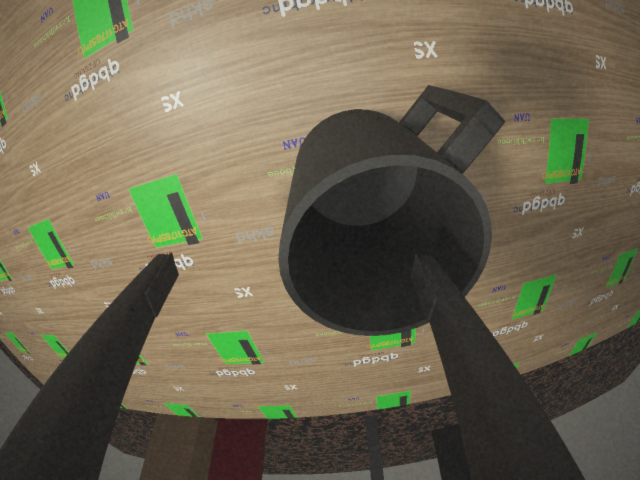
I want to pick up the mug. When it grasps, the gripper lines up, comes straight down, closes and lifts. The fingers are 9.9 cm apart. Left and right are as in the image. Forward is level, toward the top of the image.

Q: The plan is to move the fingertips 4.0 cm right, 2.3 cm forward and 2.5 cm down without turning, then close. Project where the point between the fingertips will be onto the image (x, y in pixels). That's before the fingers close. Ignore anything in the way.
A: (385, 188)

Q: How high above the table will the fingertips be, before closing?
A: 6.6 cm

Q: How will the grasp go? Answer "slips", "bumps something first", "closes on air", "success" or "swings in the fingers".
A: success

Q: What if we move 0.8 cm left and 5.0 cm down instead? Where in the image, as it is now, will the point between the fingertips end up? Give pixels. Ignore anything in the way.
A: (282, 209)

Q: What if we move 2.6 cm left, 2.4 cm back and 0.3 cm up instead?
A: (236, 311)

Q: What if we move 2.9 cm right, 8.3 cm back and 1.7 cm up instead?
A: (352, 401)

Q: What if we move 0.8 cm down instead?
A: (292, 253)
